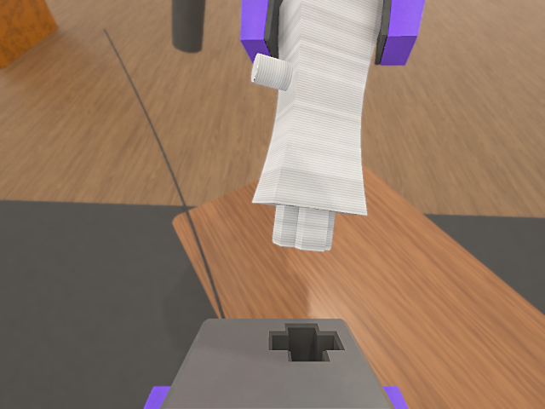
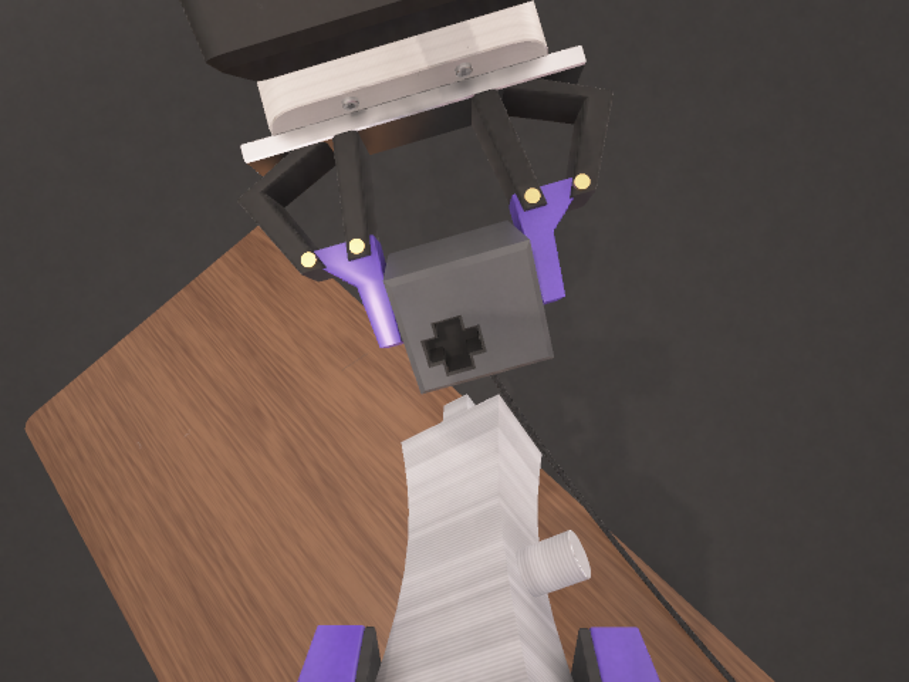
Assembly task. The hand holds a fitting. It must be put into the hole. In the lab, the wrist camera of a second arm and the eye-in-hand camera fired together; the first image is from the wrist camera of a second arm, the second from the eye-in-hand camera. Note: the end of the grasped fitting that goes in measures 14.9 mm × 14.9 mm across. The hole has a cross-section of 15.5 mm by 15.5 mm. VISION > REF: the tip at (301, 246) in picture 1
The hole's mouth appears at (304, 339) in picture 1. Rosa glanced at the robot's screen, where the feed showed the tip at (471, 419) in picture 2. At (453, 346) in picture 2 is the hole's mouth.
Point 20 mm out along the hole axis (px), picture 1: (304, 256)
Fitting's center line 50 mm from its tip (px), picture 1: (321, 70)
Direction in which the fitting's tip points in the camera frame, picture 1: [-0.12, 0.99, -0.05]
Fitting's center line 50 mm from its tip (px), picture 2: (475, 619)
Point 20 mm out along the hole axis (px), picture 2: (460, 379)
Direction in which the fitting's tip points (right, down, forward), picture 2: [0.02, -0.48, 0.88]
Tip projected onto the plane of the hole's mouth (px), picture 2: (463, 381)
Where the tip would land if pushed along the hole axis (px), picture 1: (300, 317)

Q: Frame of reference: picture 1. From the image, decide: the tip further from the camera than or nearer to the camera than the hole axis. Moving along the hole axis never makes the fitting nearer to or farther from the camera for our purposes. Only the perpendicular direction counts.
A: Further

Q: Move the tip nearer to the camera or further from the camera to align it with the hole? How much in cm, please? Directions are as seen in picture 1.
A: Nearer, 1.2 cm

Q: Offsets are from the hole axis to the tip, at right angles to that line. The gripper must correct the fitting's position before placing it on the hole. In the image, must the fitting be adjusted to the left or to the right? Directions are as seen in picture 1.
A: To the right

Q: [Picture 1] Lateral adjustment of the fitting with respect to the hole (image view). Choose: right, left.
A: Right

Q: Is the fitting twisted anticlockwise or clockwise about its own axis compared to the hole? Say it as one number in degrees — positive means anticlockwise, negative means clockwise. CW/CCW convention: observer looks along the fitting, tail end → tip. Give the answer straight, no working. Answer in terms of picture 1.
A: 18

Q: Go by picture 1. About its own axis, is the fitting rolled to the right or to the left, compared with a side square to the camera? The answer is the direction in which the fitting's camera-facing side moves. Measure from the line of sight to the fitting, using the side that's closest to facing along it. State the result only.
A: Right

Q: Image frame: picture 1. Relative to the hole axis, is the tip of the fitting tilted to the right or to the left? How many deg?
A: Left, 6°

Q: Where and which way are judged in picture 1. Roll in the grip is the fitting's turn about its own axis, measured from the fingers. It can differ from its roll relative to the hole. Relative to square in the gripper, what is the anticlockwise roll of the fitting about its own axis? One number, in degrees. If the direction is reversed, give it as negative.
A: 31

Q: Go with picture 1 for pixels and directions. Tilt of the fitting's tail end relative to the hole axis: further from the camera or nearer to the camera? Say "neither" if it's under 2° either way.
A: Further
